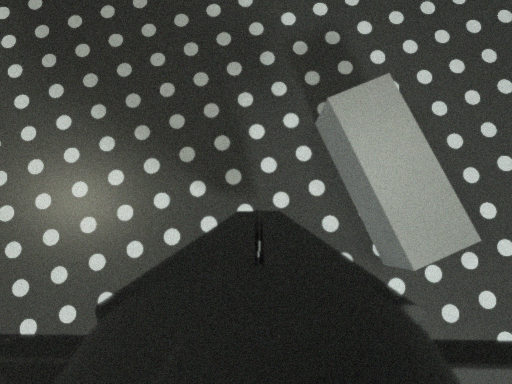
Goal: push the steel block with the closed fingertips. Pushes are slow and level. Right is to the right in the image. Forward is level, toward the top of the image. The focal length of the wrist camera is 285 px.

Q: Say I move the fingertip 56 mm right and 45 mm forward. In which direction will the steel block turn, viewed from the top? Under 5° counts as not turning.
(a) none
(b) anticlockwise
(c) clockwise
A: c

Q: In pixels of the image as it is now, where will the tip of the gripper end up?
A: (387, 123)

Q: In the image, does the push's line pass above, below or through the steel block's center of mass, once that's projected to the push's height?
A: Above it

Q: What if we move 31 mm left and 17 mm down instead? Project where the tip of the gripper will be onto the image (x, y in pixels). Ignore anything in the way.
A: (194, 229)

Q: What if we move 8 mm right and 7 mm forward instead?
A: (278, 210)

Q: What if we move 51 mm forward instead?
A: (258, 110)

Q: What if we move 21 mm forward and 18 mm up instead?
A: (259, 166)

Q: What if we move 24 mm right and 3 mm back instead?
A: (318, 233)
